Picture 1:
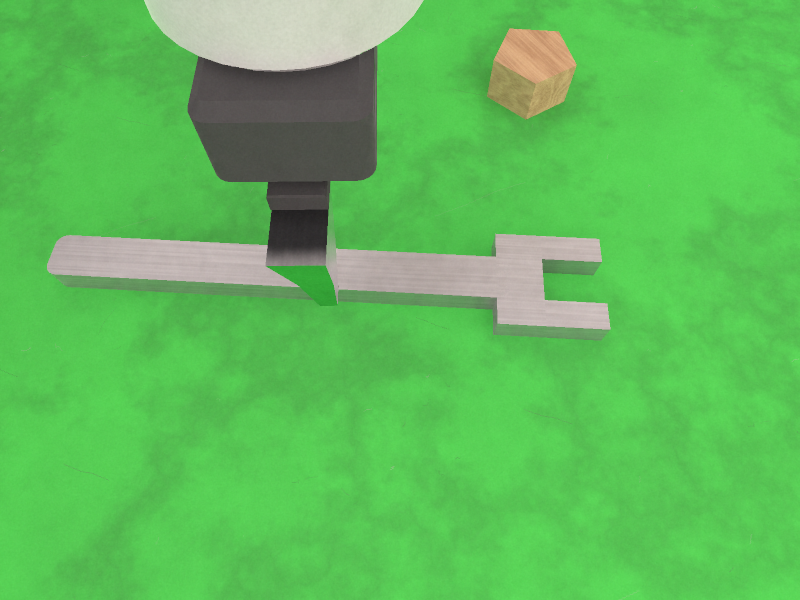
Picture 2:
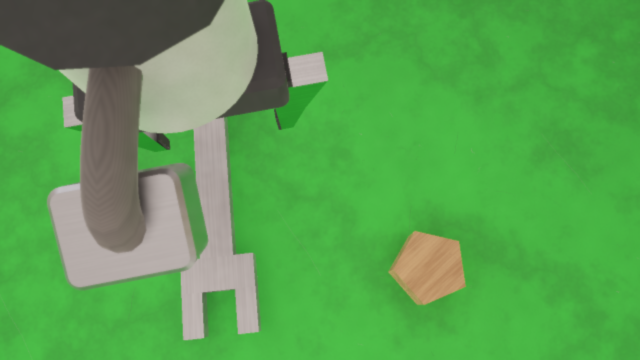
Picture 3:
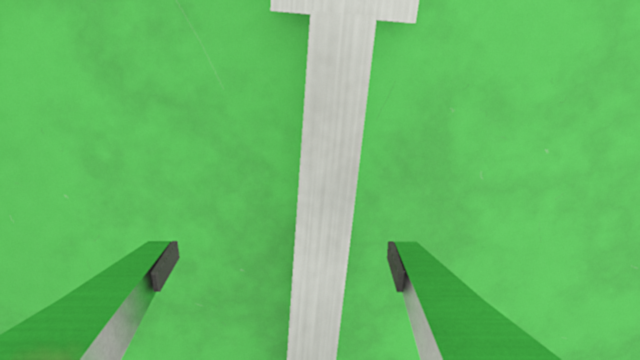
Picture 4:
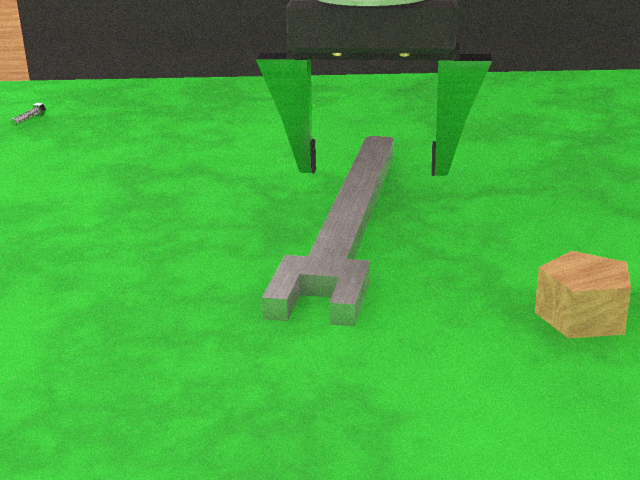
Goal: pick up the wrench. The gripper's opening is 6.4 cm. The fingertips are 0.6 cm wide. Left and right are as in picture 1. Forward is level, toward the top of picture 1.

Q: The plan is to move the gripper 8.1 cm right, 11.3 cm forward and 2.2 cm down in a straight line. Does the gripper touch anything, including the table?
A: No
